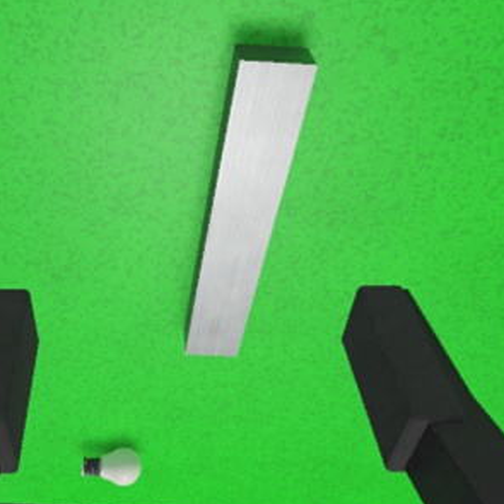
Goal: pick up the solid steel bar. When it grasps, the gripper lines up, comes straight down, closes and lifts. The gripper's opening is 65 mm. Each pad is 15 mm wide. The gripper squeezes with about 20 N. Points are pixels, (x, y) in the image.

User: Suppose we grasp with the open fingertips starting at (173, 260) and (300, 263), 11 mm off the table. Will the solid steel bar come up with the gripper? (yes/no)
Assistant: yes
